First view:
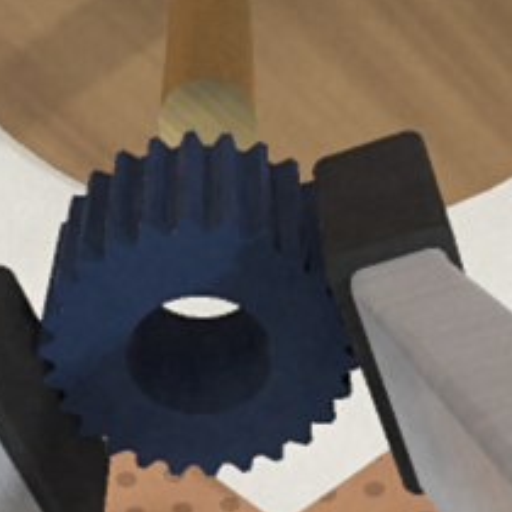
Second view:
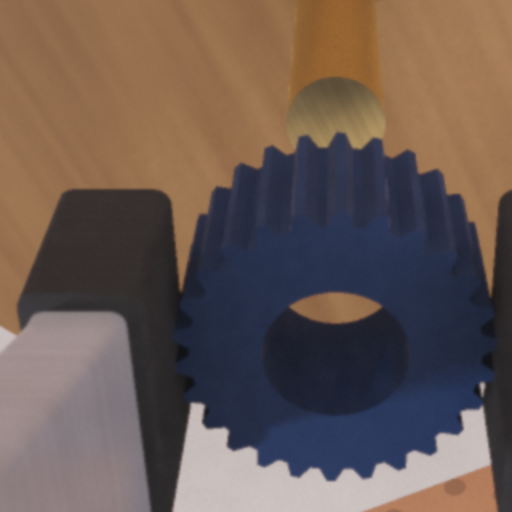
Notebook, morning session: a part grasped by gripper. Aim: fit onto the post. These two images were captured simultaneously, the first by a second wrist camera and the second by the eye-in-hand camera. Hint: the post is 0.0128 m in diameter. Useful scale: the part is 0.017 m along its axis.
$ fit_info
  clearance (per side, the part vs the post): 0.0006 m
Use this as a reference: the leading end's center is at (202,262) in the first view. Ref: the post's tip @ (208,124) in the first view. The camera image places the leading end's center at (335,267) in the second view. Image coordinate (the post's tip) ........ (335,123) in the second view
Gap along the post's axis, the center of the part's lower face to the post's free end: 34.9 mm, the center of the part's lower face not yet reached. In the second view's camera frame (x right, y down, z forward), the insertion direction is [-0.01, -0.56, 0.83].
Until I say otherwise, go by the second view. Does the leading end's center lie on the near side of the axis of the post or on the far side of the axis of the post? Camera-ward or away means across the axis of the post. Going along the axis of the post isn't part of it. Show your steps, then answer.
The second view: leading end at (335,267), post at (335,123)
The first view: leading end at (202,262), post at (208,124)
Let g be the gap along the axis, d the offset away from the second view's camera, and s the offset to the right in the second view
s ≈ -0.1 mm
In the second view it looks 14.9 mm out along the axis: 0.4 g + 0.92 d = 14.9
In the first view it looks 14.4 mm out along the axis: 0.44 g - 0.84 d + 0.32 s = 14.4
Solving: g = 34.8 mm, d = 1.1 mm
Answer: far side

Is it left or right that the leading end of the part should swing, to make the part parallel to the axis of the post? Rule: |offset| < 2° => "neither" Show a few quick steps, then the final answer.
Leading end at (335,267)
10 mm back along its center line: (335,317)
If it were straight, that would be at (335,317)
The difference has a component of 0.0 px left
At about 10.11 px/mm, that's 0.0 / 10.11 = 0.0 mm
Its back end leans asin(0.0 / 10) = 0° that way
Answer: neither
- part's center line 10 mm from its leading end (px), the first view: (200,317)
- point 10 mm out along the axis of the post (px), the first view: (207,160)
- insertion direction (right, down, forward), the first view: [0.00, -0.61, 0.79]
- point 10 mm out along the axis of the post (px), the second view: (335,156)
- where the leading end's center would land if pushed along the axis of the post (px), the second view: (335,132)
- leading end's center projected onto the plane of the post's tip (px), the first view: (205,116)
